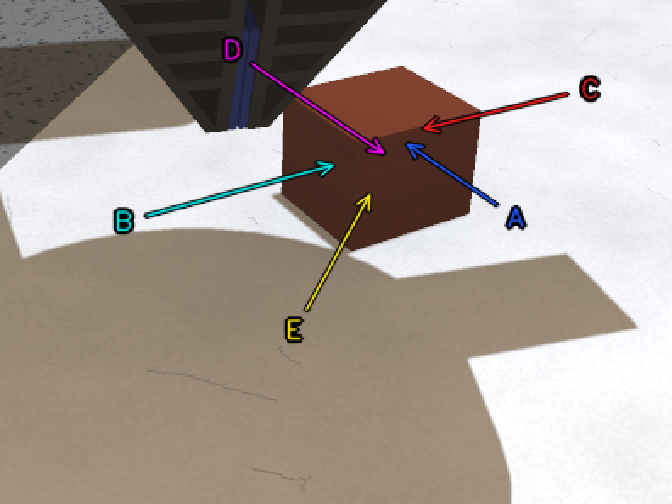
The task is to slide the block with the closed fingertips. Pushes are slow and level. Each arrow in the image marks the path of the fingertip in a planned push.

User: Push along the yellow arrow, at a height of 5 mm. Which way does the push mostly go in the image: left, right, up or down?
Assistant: up

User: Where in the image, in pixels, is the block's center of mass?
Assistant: [378, 153]

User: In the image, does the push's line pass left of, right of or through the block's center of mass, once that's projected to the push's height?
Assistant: Through it

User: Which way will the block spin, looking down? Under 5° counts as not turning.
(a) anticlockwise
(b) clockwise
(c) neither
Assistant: c
